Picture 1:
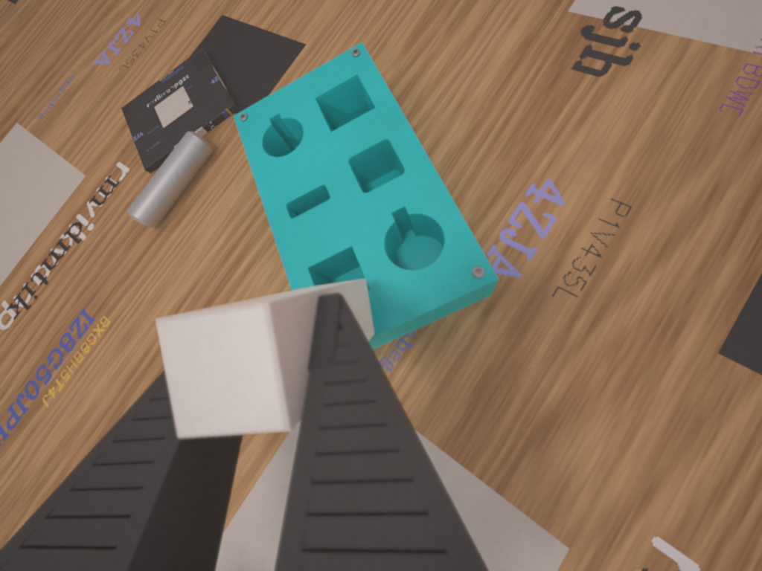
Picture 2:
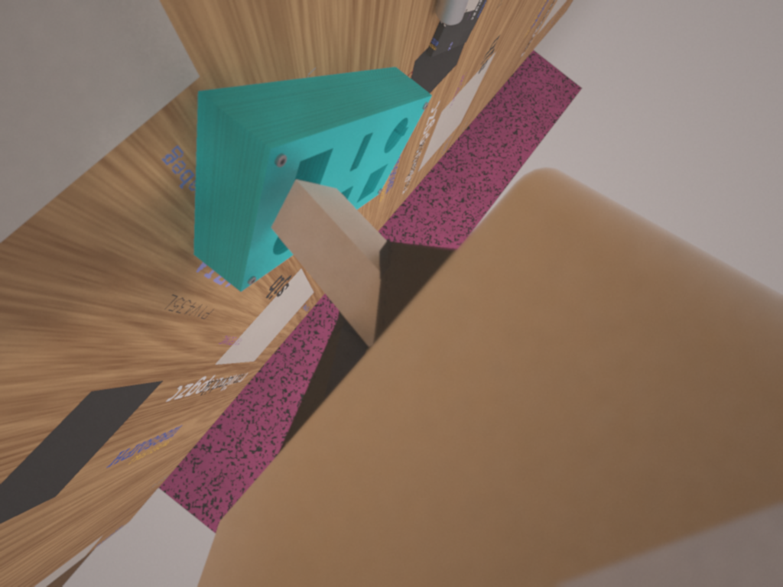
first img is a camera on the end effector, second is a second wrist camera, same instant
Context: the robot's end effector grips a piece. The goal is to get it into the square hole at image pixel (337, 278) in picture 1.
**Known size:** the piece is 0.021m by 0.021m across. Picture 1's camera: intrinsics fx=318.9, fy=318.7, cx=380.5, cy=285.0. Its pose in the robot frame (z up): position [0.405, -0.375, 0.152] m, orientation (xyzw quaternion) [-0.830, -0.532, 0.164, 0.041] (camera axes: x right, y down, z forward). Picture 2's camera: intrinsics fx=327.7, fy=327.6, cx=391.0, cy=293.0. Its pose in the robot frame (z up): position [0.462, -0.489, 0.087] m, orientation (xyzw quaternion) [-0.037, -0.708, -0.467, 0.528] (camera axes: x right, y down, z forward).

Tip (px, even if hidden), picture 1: [343, 309]
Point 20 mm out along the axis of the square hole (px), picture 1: [318, 264]
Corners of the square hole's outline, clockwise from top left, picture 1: [307, 267], [351, 245], [370, 289], [323, 312]
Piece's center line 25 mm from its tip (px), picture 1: [320, 322]
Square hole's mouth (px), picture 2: [310, 176]
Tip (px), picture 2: [303, 206]
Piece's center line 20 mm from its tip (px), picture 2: [334, 241]
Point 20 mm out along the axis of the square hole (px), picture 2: [347, 206]
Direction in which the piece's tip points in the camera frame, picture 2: [-0.64, -0.71, 0.29]
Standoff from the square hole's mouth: 10 mm
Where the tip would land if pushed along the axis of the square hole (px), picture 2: [283, 189]
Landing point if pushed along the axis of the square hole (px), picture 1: [352, 313]

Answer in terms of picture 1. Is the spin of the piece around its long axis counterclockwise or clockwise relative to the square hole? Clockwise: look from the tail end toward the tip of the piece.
Clockwise

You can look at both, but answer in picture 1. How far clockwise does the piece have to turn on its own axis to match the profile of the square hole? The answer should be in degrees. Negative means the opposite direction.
-18

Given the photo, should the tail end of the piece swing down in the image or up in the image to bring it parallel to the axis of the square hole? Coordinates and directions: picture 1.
Up

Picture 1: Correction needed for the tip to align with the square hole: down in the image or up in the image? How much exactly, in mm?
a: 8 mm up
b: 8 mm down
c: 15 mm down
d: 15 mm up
d

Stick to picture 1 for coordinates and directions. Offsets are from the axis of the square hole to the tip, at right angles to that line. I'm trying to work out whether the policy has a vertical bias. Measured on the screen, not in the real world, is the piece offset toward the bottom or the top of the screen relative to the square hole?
Bottom

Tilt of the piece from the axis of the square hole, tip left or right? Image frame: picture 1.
Left

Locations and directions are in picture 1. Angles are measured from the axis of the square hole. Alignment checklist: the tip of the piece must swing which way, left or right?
right
